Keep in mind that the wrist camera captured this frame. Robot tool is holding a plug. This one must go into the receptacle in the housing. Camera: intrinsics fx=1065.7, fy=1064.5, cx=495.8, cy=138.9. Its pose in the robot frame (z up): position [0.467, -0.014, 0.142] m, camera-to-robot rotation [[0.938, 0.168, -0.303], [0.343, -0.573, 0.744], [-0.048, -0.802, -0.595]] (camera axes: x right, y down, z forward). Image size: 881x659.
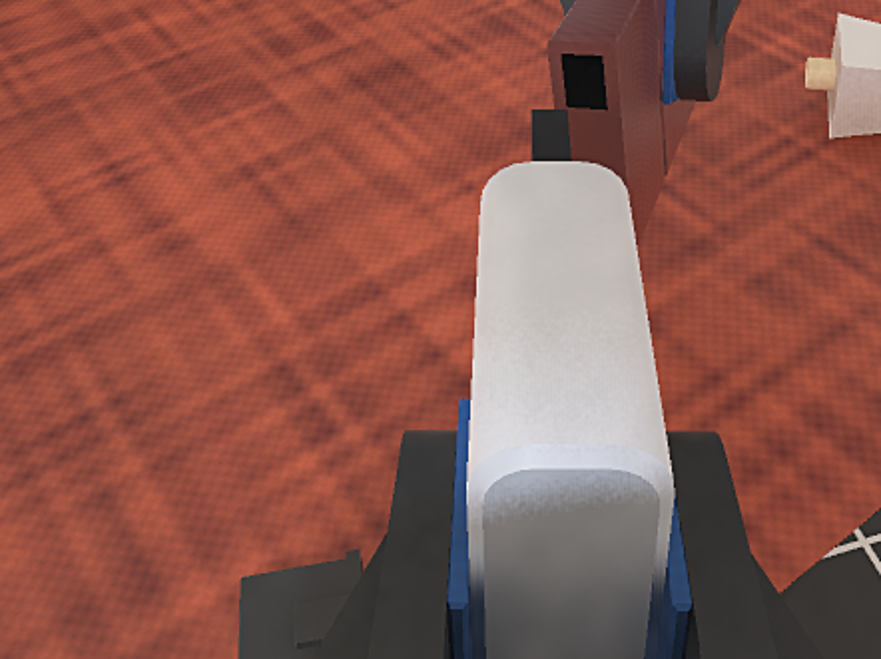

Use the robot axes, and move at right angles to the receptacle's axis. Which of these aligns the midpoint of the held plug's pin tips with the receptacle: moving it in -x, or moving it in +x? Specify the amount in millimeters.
+x, 2 mm
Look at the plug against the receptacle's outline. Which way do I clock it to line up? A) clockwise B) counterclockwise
B
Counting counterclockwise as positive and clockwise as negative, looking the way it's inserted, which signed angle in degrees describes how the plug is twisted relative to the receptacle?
-7°
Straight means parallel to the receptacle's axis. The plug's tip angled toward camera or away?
away
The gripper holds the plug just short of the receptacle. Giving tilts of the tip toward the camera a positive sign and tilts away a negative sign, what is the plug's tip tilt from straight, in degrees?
-9°
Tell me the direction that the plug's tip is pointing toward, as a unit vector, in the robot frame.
[-0.33, 0.94, -0.08]
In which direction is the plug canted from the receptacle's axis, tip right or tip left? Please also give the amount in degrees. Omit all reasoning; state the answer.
Left, 17°
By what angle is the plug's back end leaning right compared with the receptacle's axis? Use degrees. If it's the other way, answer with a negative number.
+17
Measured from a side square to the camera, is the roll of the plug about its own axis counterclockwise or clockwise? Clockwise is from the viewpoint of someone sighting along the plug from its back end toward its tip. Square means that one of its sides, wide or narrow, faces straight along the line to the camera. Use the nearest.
Clockwise
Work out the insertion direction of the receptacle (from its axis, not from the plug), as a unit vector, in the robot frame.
[0.00, 1.00, -0.05]
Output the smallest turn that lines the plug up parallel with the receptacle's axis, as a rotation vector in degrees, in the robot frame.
[2, -1, -19]
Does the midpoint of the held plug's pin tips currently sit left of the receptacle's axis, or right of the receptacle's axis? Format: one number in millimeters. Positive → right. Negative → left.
-2
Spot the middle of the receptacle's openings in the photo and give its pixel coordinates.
[592, 157]
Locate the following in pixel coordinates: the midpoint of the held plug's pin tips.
[547, 209]
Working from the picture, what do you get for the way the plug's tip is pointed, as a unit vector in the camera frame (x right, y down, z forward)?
[0.02, -0.53, 0.85]
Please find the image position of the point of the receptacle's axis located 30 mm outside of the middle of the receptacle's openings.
[513, 311]
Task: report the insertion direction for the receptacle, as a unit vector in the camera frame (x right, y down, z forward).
[0.35, -0.53, 0.77]
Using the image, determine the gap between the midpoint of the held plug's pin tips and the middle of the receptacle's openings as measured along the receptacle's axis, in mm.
12 mm
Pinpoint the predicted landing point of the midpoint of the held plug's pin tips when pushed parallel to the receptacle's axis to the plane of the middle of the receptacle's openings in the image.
[577, 153]
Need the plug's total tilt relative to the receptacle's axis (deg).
19°
